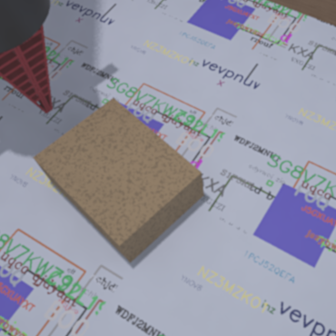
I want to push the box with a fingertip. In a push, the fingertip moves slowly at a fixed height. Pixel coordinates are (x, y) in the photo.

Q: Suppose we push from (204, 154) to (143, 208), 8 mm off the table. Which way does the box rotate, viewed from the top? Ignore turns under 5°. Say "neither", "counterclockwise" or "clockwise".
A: clockwise
